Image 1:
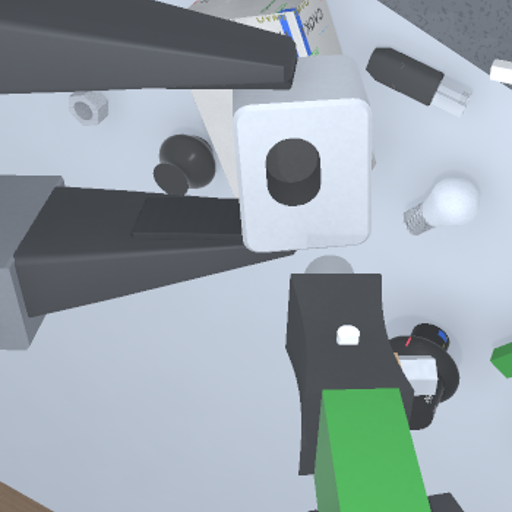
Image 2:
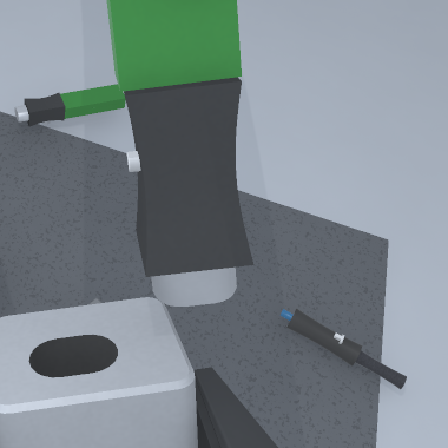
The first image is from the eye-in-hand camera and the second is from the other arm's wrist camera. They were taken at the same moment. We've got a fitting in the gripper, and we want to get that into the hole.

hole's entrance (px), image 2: (73, 355)

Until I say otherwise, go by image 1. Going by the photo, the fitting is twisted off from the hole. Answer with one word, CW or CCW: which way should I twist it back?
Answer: CCW

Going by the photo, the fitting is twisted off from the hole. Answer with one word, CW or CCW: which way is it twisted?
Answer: CW
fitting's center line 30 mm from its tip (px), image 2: (175, 77)

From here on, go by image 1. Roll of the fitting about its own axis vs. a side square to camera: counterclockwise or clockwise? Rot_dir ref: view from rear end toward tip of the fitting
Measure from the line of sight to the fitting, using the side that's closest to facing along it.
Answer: clockwise
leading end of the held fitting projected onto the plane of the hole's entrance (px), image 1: (324, 266)
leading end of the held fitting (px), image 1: (327, 284)

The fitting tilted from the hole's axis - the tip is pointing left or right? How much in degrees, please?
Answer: left, 1 degree
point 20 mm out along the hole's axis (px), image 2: (59, 215)

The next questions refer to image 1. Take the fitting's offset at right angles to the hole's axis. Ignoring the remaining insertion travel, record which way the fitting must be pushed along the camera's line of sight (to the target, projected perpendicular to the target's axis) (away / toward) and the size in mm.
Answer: Toward, 17.8 mm

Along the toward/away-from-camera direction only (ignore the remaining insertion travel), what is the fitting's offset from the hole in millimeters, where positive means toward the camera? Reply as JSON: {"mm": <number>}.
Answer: {"mm": -17.8}
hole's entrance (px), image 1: (293, 172)
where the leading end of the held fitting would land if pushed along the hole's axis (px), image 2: (195, 318)
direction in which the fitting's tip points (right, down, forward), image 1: [-0.12, -0.47, 0.87]
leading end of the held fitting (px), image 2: (194, 290)

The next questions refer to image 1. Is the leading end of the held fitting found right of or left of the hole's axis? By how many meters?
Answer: right, 0.0027 m

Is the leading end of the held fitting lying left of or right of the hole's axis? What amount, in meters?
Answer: right, 0.0027 m

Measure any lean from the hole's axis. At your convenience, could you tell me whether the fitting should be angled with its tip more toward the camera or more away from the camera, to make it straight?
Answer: Toward
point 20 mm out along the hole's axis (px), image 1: (303, 255)
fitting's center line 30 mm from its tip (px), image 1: (354, 431)
